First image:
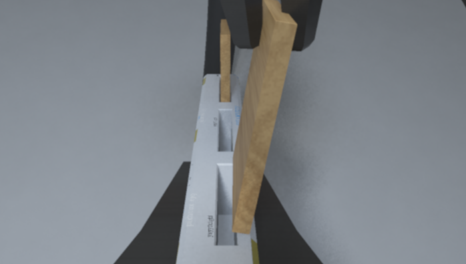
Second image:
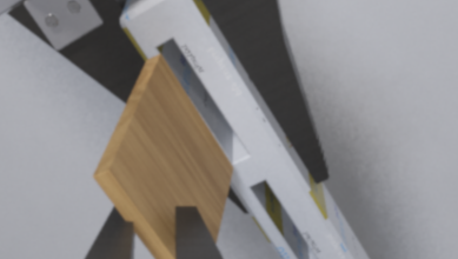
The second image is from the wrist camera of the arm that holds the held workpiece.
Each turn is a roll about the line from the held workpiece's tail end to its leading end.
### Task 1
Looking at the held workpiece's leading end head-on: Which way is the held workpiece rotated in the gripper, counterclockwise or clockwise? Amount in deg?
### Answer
32 deg clockwise

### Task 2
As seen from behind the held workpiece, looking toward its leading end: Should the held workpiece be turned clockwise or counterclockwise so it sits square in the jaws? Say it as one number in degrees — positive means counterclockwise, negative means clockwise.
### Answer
-32

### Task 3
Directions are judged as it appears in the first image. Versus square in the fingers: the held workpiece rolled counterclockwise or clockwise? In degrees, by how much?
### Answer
32 deg counterclockwise

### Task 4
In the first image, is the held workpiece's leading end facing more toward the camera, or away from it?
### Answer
Away
